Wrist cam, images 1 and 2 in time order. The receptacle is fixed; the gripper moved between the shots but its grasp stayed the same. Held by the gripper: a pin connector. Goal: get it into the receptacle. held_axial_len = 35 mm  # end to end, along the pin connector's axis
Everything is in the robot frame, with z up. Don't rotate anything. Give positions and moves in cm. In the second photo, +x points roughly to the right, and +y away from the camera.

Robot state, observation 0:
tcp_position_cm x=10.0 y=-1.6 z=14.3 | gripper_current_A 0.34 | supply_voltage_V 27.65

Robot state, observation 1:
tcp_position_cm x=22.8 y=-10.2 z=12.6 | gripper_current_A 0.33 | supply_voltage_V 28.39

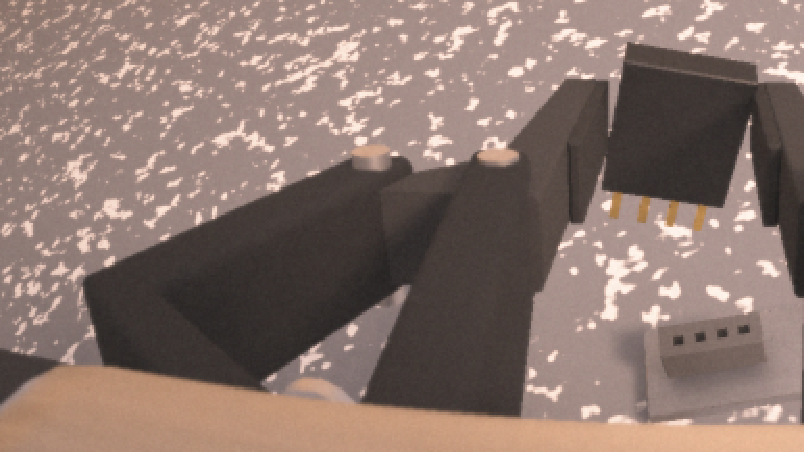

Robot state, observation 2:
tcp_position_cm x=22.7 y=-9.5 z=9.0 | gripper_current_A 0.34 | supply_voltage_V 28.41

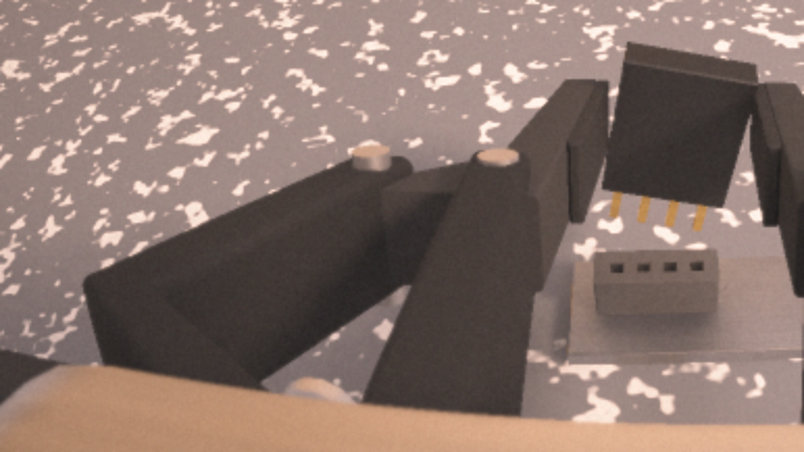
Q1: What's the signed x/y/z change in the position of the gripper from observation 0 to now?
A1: x=12.7 y=-7.9 z=-5.3

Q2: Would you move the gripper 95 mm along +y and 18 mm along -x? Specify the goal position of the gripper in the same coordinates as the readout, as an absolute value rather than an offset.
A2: x=20.9 y=0.0 z=9.0
